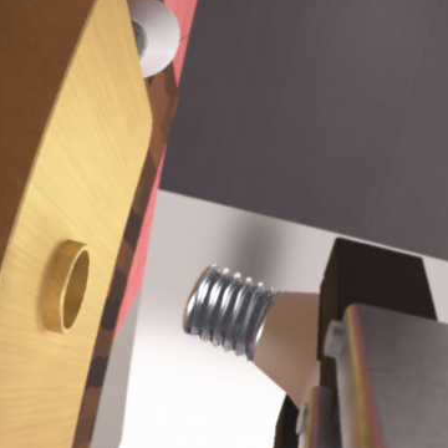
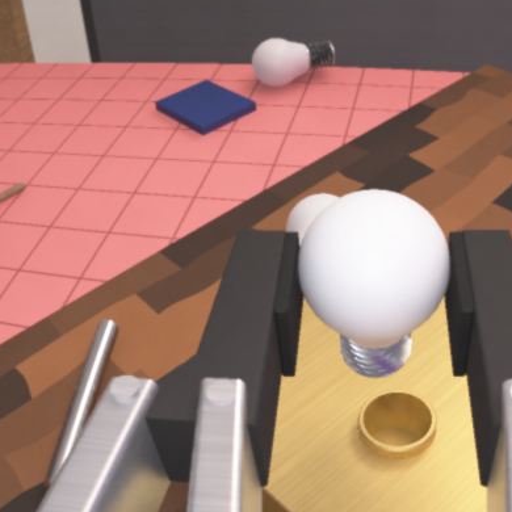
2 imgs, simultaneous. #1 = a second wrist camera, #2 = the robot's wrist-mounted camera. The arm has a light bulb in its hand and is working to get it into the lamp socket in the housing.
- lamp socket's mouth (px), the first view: (76, 289)
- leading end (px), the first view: (198, 298)
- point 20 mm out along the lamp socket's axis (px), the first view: (160, 311)
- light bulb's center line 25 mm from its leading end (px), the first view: (304, 342)
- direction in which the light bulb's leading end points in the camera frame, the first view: [-0.93, -0.36, 0.11]
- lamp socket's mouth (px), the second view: (397, 418)
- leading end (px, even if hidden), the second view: (375, 348)
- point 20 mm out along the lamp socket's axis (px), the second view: (399, 370)
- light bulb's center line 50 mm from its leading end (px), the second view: (373, 222)
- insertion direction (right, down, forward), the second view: [0.01, 0.84, 0.54]
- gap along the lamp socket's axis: 28.0 mm
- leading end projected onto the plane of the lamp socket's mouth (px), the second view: (375, 418)
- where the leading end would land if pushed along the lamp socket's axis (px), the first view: (77, 268)
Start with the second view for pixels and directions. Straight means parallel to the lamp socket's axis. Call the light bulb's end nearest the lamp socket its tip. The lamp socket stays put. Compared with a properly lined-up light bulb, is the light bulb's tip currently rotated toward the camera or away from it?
The tip is rotated 16° away from the camera.
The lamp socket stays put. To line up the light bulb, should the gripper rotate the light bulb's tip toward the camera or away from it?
Rotate the tip 16° toward the camera.
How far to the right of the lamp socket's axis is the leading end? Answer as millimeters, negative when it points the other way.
-5.9
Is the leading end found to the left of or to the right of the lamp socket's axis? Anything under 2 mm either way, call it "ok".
left
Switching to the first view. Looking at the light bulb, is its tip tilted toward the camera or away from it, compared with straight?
away
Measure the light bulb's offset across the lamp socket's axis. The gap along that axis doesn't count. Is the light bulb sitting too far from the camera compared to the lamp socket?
No
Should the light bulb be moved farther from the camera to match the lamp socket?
Yes
